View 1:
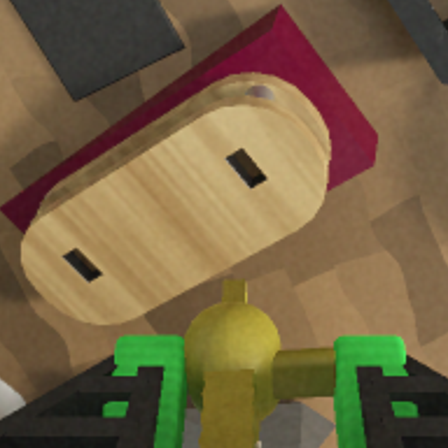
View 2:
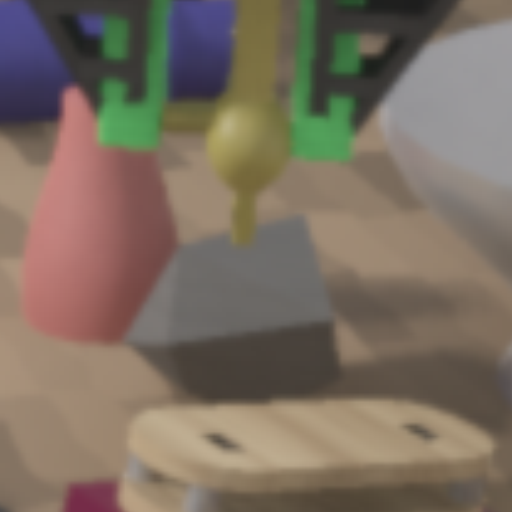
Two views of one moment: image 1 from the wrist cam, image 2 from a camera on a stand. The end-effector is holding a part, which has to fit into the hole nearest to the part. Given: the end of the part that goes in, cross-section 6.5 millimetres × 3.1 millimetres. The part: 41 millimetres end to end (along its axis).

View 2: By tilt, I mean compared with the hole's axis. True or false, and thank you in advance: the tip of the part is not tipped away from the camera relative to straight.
False
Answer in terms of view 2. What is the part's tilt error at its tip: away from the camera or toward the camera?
The tip is off by 4.7° away from the camera.
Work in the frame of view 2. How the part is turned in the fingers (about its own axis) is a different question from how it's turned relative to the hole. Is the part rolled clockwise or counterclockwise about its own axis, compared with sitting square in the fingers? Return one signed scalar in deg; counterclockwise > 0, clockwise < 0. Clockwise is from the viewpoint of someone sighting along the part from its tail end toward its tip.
4.5
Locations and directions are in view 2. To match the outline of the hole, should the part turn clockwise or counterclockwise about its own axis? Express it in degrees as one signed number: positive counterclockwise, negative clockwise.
31.9
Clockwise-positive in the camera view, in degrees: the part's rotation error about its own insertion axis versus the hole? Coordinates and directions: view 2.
31.9°
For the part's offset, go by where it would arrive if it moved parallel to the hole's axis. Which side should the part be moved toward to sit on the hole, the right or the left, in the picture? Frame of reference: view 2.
right
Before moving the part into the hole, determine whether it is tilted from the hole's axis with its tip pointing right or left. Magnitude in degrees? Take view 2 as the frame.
right, 6.2°
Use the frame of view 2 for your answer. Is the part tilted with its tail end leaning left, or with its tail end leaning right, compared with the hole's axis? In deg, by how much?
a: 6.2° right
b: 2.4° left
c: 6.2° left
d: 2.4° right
c
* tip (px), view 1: (236, 297)
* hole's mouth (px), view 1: (246, 168)
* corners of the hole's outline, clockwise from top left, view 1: (225, 158), (242, 148), (267, 178), (250, 188)
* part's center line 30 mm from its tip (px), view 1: (231, 438)
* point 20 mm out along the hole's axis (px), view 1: (230, 236)
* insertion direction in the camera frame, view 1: [0.11, -0.57, 0.82]
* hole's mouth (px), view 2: (221, 441)
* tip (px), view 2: (242, 239)
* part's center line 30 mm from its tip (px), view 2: (254, 45)
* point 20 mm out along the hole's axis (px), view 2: (244, 313)
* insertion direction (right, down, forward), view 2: [-0.17, 0.97, 0.19]
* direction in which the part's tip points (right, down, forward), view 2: [-0.05, 0.96, 0.26]
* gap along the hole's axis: 0.030 m
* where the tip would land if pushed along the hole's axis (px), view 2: (207, 432)
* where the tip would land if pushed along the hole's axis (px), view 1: (259, 187)
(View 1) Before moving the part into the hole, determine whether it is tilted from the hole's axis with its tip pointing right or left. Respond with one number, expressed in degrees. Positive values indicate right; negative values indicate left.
-5.3
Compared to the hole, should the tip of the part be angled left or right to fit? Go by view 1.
Right.
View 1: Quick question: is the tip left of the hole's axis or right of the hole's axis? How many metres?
right, 0.003 m
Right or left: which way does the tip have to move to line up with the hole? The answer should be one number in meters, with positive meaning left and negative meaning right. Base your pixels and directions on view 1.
0.003
